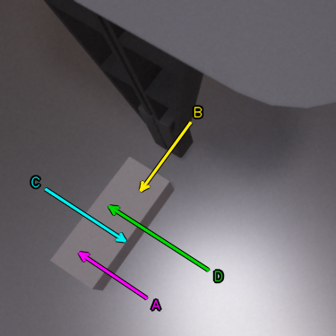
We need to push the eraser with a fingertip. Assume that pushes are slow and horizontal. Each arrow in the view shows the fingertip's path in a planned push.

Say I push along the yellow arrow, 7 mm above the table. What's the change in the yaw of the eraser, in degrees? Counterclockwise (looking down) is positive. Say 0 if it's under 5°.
0

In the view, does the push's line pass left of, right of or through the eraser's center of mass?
Through it

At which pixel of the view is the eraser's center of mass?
[116, 222]

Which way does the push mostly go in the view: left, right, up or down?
down

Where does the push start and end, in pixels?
From [190, 122] to [141, 190]
